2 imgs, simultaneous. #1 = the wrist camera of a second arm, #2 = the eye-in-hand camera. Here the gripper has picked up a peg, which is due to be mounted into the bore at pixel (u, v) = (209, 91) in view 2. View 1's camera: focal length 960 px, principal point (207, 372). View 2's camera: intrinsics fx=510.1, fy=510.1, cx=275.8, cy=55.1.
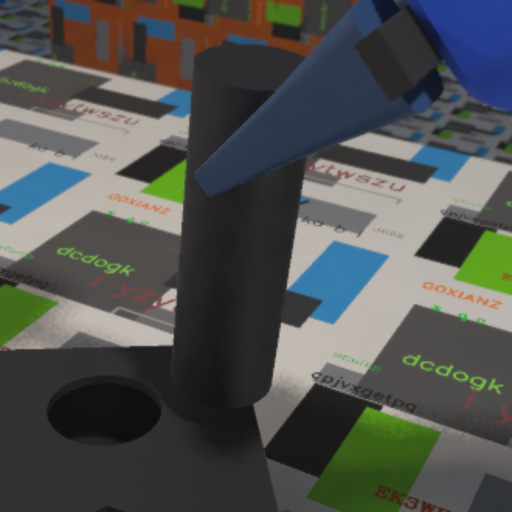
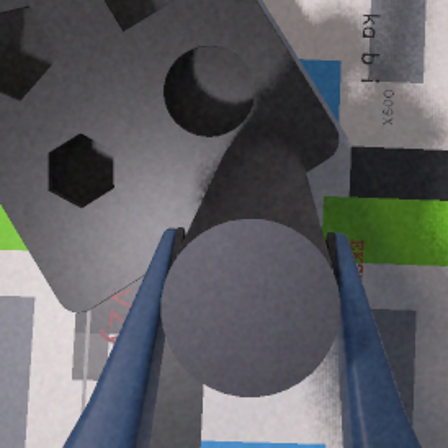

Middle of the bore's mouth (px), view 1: (104, 408)
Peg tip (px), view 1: (221, 376)
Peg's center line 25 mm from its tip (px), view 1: (229, 306)
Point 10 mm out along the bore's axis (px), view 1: (103, 381)
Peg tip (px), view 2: (261, 173)
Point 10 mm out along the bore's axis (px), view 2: (206, 91)
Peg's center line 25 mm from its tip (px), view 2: (260, 193)
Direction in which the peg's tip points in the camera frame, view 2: [-0.01, -0.01, 1.00]
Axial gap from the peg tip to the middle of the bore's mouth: 9.8 mm
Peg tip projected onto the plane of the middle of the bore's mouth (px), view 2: (262, 168)
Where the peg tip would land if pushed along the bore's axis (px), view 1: (219, 401)

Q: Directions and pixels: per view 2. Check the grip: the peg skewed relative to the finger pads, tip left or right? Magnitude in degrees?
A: 0.0 deg

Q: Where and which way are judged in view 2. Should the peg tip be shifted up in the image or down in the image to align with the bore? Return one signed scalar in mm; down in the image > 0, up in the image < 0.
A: -29.0

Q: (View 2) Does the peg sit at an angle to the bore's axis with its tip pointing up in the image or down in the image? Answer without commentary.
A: Up

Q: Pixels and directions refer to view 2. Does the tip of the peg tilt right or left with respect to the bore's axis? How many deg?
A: 0.9 deg right

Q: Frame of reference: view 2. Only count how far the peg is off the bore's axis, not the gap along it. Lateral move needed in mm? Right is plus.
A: -19.8 mm

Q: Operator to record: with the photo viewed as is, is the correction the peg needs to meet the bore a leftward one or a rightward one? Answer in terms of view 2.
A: Leftward

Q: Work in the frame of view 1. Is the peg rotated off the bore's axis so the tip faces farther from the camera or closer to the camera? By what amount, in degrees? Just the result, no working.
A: 2.2 deg farther

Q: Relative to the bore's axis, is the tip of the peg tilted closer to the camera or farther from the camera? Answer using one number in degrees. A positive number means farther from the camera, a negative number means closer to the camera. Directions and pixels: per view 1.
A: +2.2
